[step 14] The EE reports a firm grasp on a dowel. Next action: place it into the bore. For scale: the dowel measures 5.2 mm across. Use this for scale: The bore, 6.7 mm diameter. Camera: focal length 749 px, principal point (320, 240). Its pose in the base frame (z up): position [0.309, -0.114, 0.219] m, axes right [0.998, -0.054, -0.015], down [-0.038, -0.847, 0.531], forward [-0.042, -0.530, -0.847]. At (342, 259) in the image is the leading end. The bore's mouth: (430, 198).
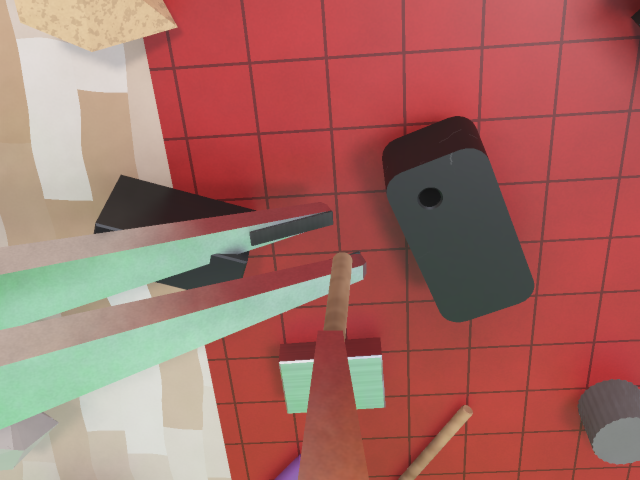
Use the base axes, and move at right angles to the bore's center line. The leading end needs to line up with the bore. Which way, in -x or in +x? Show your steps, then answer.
Move right ≈ 26.8 mm, along [1.00, 0.10, 0.00]
Move away from the camera ≈ 5.7 mm, along [0.10, -1.00, 0.00]
x: 26.8 × 1.0 + 5.7 × 0.1 = 27.4 mm
Answer: +x
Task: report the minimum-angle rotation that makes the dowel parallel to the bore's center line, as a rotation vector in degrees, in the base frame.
[0, 4, 0]
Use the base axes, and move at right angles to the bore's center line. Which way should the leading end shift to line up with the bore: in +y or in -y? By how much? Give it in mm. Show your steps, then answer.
Move right ≈ 26.8 mm, along [1.00, 0.10, 0.00]
Move away from the camera ≈ 5.7 mm, along [0.10, -1.00, 0.00]
y: 26.8 × 0.1 + 5.7 × -1.0 = -3.0 mm
Answer: -y, 3.0 mm
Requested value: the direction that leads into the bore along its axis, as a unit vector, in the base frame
[0.00, 0.00, -1.00]
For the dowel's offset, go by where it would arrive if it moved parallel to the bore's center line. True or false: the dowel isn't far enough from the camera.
True
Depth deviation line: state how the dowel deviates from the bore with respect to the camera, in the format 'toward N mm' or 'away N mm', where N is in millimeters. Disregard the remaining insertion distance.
toward 5.7 mm
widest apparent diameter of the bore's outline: 22 px
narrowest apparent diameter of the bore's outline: 19 px
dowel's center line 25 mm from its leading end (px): (336, 317)
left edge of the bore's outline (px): (419, 199)
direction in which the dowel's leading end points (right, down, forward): [0.09, -0.53, 0.84]
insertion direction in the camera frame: [0.02, -0.53, 0.85]
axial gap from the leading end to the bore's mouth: 36.7 mm
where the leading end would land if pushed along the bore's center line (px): (341, 193)
